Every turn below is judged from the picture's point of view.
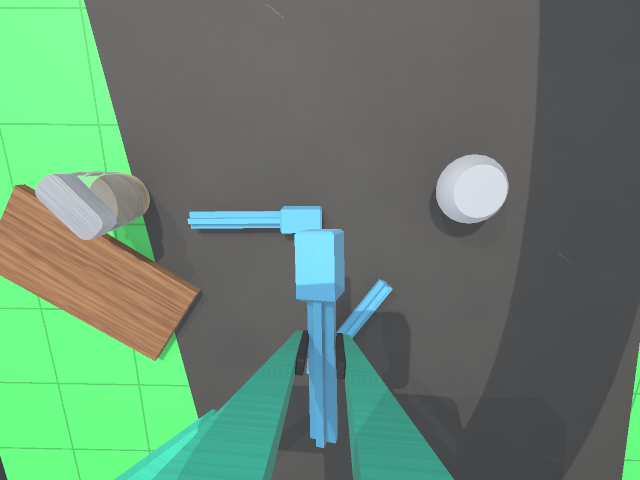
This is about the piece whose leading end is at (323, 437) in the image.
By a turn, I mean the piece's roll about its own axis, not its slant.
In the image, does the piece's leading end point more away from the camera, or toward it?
Away
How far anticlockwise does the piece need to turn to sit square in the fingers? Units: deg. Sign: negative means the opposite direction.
16
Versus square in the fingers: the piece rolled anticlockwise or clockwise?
Clockwise
